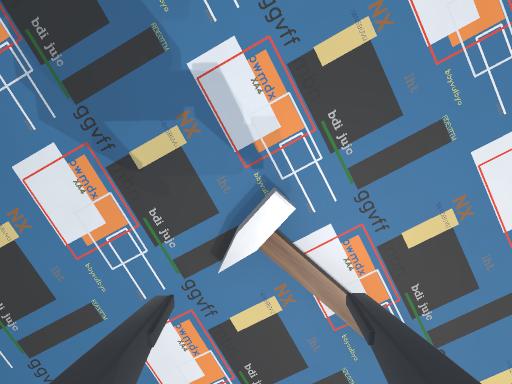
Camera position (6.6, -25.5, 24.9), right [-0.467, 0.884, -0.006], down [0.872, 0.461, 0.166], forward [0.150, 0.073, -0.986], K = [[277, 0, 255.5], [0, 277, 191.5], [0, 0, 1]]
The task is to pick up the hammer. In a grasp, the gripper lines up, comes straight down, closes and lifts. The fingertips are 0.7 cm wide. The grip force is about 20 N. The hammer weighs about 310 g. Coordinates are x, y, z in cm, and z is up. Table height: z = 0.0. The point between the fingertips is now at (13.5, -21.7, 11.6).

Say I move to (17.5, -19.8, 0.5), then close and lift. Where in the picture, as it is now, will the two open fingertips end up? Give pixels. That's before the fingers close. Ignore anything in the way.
(210, 278) and (304, 277)

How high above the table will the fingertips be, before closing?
0.5 cm

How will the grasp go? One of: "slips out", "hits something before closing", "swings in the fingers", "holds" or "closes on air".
hits something before closing

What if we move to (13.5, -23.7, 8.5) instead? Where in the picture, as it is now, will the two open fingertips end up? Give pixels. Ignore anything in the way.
(160, 259) and (302, 257)

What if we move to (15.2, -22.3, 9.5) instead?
(164, 298) and (312, 296)
